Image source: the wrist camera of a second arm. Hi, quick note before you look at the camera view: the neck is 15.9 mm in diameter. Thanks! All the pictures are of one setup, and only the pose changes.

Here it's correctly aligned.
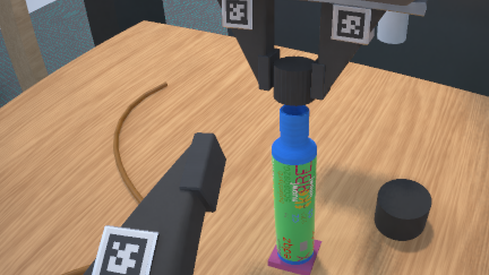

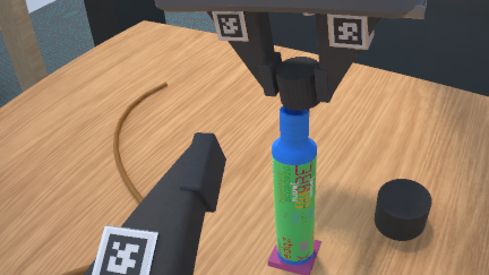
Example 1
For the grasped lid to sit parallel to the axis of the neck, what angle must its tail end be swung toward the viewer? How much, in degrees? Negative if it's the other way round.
-10
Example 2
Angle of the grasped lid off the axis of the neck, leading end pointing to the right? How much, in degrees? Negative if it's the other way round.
8
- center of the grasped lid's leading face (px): (301, 97)

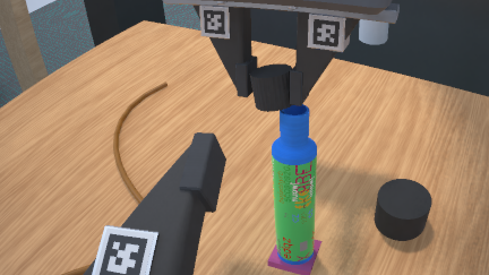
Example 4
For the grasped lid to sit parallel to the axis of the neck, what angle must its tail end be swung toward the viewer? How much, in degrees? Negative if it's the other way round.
3
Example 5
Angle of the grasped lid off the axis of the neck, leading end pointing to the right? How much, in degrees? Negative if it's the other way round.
8
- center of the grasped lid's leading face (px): (275, 102)

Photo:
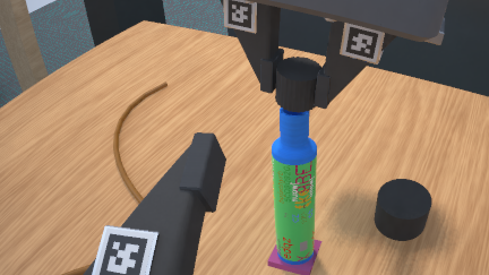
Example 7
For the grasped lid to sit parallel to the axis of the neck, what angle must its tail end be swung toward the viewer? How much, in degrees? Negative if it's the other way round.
-11
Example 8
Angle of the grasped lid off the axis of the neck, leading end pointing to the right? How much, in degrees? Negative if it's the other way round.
-3
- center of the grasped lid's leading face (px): (297, 98)

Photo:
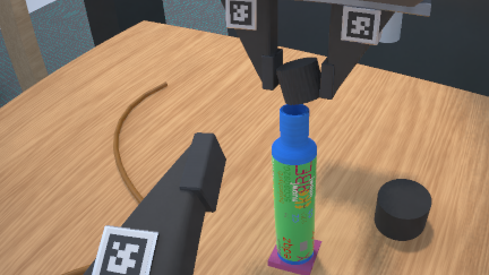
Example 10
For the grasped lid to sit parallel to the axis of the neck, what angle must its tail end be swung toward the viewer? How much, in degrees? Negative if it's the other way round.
8
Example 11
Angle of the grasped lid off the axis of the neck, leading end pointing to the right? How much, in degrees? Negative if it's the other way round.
16
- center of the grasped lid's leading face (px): (305, 96)

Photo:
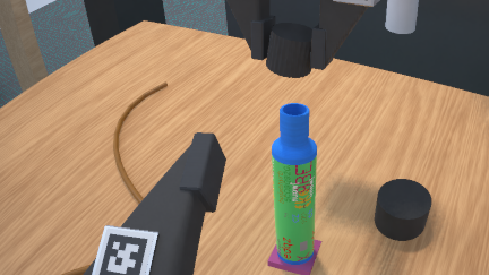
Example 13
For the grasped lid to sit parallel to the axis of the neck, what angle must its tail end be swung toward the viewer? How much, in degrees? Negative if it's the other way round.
-6
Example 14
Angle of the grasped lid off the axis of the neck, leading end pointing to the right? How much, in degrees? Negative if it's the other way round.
-9
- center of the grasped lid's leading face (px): (288, 66)

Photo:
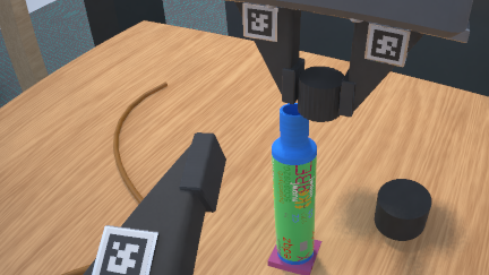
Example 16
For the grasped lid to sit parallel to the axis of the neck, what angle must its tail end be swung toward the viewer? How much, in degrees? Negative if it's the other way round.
-7
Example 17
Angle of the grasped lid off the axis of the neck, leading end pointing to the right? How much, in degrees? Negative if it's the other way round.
-1
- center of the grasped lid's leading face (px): (319, 109)

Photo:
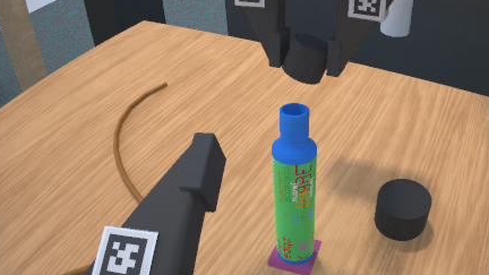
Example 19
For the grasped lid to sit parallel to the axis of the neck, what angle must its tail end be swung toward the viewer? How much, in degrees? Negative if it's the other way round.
-3
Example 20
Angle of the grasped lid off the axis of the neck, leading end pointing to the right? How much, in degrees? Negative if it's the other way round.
-20
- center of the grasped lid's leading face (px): (301, 73)
